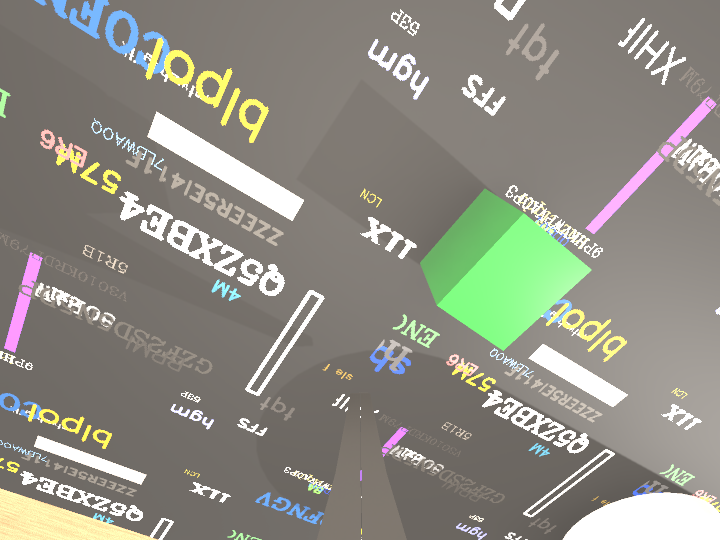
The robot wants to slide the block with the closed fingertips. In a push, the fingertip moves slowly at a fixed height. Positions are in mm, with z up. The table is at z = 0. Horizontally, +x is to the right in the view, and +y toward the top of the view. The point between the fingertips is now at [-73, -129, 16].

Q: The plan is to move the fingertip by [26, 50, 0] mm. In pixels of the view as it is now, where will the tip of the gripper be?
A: [442, 275]

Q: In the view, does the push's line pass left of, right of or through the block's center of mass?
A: Left of it

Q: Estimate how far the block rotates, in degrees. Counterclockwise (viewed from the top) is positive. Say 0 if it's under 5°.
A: -15

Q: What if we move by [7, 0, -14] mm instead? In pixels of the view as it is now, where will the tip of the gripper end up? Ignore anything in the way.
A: [377, 370]
